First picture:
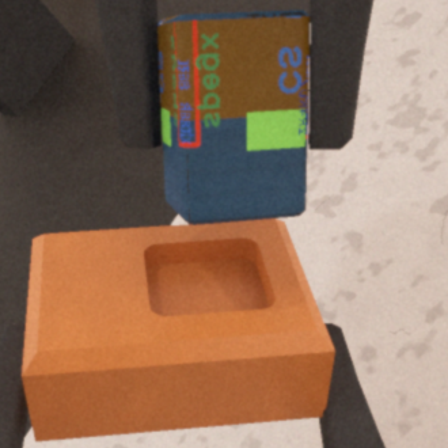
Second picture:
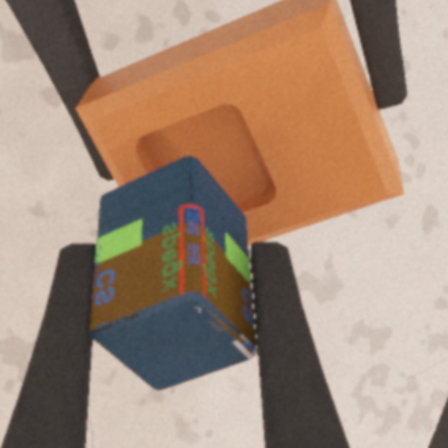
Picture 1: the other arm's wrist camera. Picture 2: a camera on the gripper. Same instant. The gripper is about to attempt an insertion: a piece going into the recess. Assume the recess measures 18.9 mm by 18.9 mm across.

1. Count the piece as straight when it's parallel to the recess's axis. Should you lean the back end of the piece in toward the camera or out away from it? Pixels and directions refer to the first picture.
toward
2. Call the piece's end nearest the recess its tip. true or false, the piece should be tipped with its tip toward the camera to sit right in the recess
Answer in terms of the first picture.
false
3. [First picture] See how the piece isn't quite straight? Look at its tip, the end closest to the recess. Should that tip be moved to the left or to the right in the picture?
Left
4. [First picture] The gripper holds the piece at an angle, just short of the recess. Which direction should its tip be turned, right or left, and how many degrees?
Left, 3 degrees
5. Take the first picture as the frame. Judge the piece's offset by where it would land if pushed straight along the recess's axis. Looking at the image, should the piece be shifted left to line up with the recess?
Yes
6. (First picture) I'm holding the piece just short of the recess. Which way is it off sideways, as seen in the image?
Right.
